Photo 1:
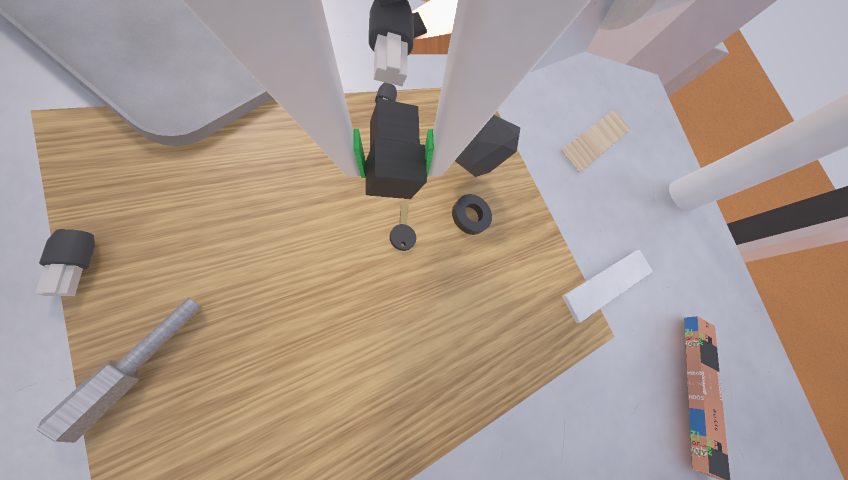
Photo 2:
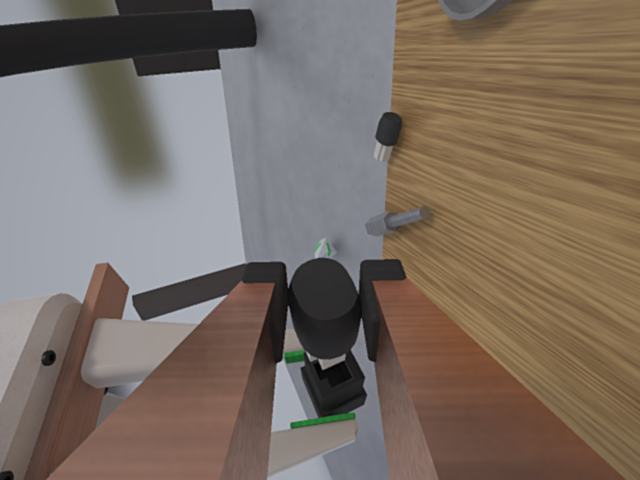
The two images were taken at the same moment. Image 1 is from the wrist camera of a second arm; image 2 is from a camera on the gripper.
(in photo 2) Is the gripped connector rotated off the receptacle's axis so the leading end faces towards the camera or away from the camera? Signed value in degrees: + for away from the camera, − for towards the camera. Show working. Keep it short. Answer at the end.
Leading end at (325, 345)
30 mm back along its center line: (323, 295)
If it were straight, that would be at (323, 290)
The difference has a component of 4.8 px towards the camera
At about 4.13 px/mm, that's 4.8 / 4.13 = 1.2 mm
Its back end leans asin(1.2 / 30) = 2° that way, so its leading end points away from the camera
Answer: 2

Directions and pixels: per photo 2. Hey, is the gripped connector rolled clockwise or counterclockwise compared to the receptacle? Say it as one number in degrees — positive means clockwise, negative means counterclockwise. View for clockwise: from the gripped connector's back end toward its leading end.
1
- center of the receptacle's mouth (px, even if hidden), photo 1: (393, 113)
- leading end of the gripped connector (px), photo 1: (390, 77)
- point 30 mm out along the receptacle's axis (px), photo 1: (391, 47)
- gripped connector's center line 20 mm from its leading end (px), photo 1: (391, 34)
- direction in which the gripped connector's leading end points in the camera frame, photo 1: [0.00, 0.98, -0.21]
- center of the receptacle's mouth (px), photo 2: (333, 364)
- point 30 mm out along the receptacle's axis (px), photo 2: (334, 321)
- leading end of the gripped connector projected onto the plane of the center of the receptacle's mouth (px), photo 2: (325, 363)
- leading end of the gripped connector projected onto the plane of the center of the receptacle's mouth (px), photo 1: (390, 109)

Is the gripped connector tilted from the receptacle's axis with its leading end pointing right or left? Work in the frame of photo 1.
left

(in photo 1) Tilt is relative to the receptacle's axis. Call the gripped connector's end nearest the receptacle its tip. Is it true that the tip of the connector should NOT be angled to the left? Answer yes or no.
yes
